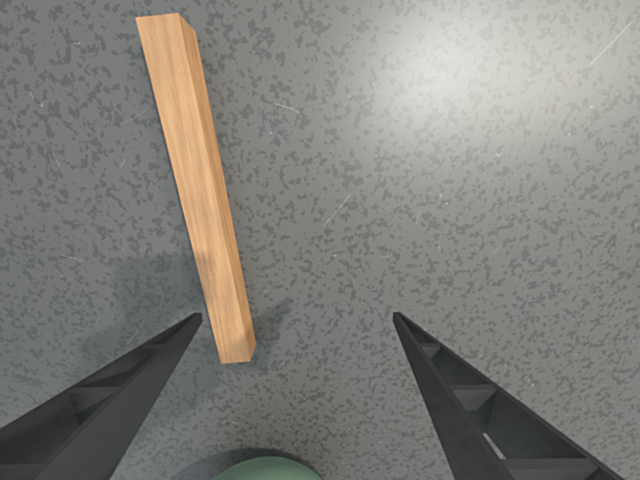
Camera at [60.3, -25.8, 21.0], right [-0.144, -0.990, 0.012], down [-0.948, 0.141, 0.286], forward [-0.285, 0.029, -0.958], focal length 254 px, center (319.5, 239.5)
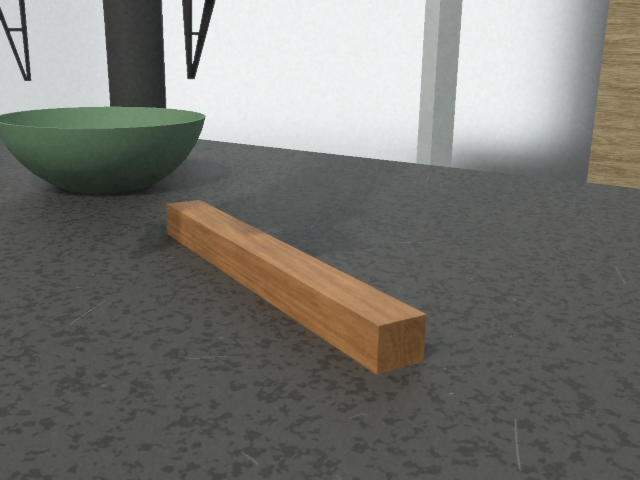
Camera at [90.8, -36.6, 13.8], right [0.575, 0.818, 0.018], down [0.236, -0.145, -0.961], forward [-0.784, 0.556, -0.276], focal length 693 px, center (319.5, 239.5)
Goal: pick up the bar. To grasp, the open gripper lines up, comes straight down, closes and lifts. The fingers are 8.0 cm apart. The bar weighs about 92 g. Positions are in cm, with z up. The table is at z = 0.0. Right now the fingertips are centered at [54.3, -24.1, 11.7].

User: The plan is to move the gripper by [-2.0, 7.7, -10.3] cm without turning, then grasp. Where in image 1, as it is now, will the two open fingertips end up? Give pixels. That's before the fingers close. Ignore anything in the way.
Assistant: [172, 278] and [268, 278]

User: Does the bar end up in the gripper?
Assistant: Yes

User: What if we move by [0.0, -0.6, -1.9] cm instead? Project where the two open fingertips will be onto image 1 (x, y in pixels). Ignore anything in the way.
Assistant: [231, 292] and [394, 292]

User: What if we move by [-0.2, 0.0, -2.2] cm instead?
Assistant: [222, 295] and [380, 295]

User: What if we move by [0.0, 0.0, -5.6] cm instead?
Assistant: [240, 265] and [367, 265]

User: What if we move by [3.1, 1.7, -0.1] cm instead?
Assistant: [138, 253] and [343, 253]

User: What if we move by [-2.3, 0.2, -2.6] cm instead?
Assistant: [230, 325] and [377, 325]

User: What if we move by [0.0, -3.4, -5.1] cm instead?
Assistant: [293, 261] and [424, 261]

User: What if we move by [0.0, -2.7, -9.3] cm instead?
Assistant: [288, 242] and [392, 242]

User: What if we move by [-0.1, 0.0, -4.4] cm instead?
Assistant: [235, 274] and [371, 274]
